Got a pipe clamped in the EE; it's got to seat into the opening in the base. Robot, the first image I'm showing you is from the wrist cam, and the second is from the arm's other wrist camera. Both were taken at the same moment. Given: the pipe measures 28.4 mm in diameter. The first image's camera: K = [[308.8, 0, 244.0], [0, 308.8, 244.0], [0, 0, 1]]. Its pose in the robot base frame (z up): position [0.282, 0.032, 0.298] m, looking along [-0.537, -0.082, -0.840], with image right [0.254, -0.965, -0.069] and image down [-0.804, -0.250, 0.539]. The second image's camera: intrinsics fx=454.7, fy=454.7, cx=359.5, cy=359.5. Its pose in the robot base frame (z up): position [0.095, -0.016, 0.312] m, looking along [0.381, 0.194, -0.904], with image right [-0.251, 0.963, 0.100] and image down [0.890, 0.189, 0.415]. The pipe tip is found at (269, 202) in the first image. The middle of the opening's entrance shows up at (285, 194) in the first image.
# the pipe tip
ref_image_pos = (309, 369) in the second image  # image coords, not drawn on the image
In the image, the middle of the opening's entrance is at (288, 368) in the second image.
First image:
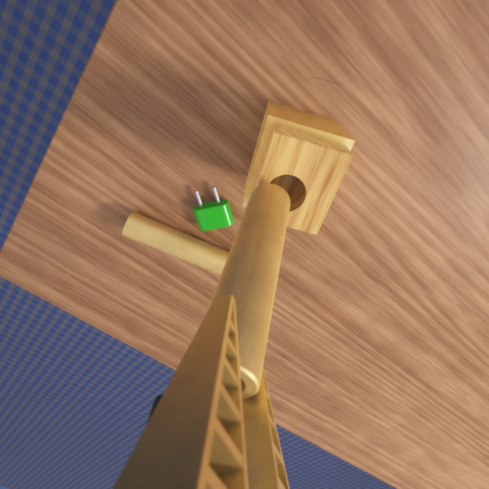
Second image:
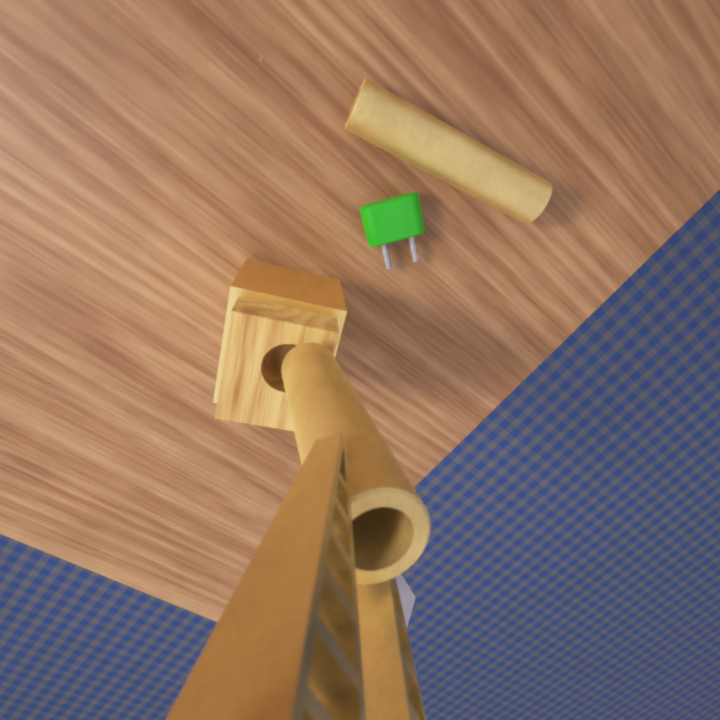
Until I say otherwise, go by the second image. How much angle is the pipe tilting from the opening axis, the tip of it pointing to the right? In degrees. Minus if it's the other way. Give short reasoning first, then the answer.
Tip at (309, 369)
50 mm back along its center line: (325, 408)
If it were straight, that would be at (309, 421)
The difference has a component of 14.9 px to the right
At about 2.44 px/mm, that's 14.9 / 2.44 = 6.1 mm
Its back end leans asin(6.1 / 50) = 7° that way, so its tip points to the left
Answer: -7

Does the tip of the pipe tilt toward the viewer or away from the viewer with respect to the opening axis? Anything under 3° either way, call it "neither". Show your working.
Tip at (309, 369)
50 mm back along its center line: (325, 408)
If it were straight, that would be at (309, 421)
The difference has a component of 13.0 px toward the viewer
At about 2.1 px/mm, that's 13.0 / 2.1 = 6.2 mm
Its back end leans asin(6.2 / 50) = 7° that way, so its tip points away from the viewer
Answer: Away

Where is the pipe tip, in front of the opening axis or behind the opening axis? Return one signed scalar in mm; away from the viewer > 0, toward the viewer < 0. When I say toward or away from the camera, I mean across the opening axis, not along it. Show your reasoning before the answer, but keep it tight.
The second image: tip at (309, 369), opening at (288, 368)
The first image: tip at (269, 202), opening at (285, 194)
Let g be the gap along the axis, d the offset away from the second image's camera, and s the offset to the right in the second image
s ≈ 10.8 mm
In the second image it looks -0.8 mm out along the axis: 0.43 g + 0.9 d - 0.05 s = -0.8
In the first image it looks 4.1 mm out along the axis: 0.4 g - 0.88 d - 0.25 s = 4.1
Solving: g = 8.0 mm, d = -4.1 mm
Answer: -4.1
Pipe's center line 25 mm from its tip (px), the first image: (264, 222)
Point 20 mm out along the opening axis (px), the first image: (287, 206)
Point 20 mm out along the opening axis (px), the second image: (286, 386)
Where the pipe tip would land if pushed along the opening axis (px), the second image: (309, 362)
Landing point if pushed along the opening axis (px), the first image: (269, 197)

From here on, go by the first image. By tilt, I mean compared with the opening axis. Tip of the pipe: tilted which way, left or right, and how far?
8° to the right

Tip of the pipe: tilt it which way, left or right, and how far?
8° to the left
